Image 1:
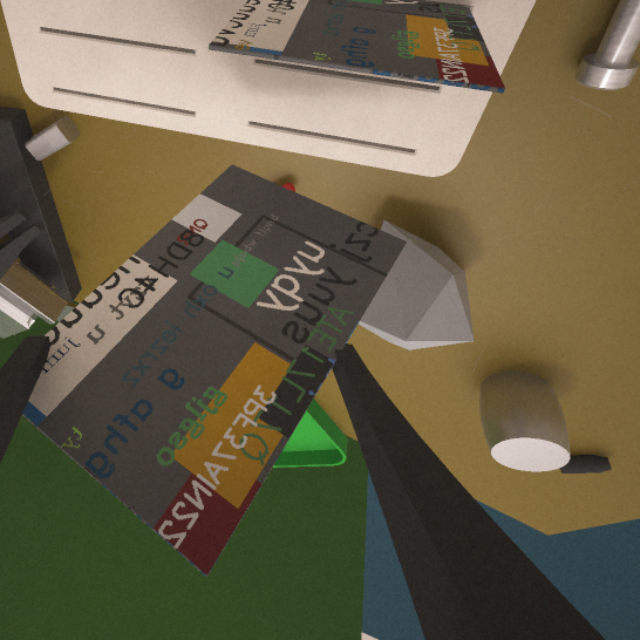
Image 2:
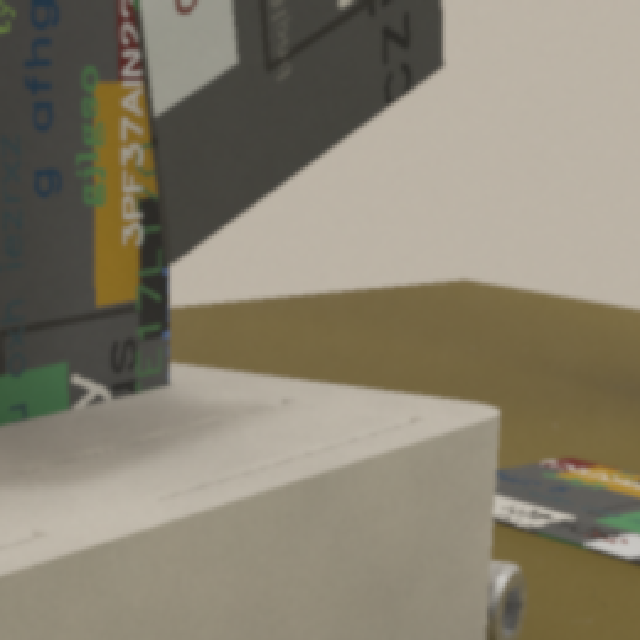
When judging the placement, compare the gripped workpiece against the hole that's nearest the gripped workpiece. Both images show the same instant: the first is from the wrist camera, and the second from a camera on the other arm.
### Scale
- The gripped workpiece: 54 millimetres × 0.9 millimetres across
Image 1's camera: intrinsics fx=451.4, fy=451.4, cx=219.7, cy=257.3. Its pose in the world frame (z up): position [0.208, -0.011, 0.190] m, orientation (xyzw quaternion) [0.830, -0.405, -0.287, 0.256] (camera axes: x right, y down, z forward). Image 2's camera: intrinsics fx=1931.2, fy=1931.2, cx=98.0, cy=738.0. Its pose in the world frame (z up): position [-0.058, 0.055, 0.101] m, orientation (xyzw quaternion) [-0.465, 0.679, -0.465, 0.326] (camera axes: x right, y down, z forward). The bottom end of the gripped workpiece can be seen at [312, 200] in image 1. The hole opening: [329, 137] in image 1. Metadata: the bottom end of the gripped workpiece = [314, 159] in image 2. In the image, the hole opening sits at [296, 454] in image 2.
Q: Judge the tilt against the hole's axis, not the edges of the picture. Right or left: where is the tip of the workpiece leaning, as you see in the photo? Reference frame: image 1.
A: right

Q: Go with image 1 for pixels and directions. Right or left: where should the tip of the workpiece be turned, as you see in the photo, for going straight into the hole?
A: left

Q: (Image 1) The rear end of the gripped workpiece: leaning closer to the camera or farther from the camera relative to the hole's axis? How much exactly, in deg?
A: 7 deg farther

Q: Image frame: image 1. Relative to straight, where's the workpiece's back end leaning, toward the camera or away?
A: It's leaning away from the camera.
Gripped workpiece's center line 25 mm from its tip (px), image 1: [265, 256]
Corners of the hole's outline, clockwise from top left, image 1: [251, 122], [412, 149], [410, 153], [251, 125]
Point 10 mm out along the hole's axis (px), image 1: [326, 152]
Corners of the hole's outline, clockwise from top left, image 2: [156, 495], [407, 419], [415, 420], [164, 496]
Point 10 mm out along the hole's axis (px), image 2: [298, 370]
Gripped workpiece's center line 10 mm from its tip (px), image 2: [308, 72]
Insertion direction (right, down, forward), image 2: [0.01, 0.93, 0.35]
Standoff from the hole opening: 33.9 mm
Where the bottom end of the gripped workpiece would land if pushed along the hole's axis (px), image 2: [305, 458]
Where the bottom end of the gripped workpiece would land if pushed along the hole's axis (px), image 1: [325, 142]

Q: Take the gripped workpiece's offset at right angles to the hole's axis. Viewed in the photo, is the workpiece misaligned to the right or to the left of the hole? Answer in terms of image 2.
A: Right

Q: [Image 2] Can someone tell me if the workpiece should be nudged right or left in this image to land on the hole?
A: It should be nudged left.
